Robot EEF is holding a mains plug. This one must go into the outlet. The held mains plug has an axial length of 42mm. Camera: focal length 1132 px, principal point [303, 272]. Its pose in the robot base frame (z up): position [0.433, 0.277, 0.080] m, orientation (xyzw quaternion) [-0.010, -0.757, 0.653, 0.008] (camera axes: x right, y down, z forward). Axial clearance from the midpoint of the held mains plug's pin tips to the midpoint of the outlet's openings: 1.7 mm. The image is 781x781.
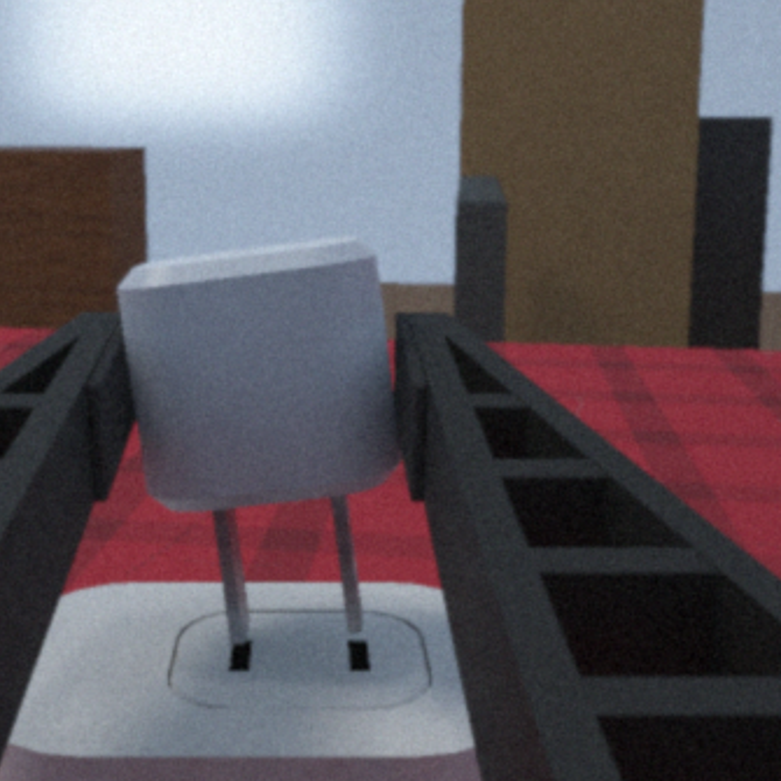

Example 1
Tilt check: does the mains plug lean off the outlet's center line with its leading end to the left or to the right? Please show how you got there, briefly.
Leading end at [298, 629]
30 mm back along its center line: [261, 360]
If it were straight, that would be at [298, 362]
The difference has a component of 36.5 px to the left
At about 9.36 px/mm, that's 36.5 / 9.36 = 3.9 mm
Its top leans asin(3.9 / 30) = 7° that way, so its leading end points to the right
So: Right

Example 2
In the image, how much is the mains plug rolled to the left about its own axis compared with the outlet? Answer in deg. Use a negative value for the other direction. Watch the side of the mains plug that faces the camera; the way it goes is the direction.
3

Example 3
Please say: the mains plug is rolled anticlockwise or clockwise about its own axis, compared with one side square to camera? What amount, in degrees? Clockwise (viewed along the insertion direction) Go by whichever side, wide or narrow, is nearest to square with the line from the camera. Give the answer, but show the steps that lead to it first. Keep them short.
Across its leading end, its midline runs from [234, 636] to [362, 622]
Square to the camera, that would run from [234, 638] to [362, 619]
So it's rolled about 7° clockwise
So: Clockwise, 7 deg

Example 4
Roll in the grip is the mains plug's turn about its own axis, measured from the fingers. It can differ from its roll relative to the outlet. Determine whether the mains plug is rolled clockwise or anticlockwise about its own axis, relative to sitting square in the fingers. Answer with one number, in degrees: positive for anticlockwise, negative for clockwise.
-3

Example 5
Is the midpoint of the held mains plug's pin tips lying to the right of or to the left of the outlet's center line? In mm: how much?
Left, 0.2 mm

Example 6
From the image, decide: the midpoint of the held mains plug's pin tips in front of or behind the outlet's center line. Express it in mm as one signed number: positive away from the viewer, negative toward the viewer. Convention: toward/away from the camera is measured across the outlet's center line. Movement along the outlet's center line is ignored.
2.7

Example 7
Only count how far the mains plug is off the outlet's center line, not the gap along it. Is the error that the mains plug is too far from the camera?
Yes

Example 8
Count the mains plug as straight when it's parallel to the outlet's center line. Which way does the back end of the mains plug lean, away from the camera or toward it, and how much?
Away from the camera, 4 degrees.

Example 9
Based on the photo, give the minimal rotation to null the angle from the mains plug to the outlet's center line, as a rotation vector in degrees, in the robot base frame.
[-5, -7, 0]

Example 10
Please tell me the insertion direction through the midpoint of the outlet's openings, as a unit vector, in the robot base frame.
[0.00, 0.00, -1.00]

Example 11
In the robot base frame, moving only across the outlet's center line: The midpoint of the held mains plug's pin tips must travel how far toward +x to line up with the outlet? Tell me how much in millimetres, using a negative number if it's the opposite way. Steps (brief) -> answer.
Move to the right ≈ 0.2 mm, along [-1.00, 0.02, 0.00]
Move away from the viewer ≈ -2.7 mm, along [-0.02, -1.00, 0.00]
x: 0.2 × -1.0 + -2.7 × -0.02 = -0.1 mm
So: -0.1

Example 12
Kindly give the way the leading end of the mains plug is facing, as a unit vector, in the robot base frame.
[-0.13, 0.08, -0.99]
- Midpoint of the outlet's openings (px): [299, 655]
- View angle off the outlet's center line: 63 deg
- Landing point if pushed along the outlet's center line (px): [298, 643]
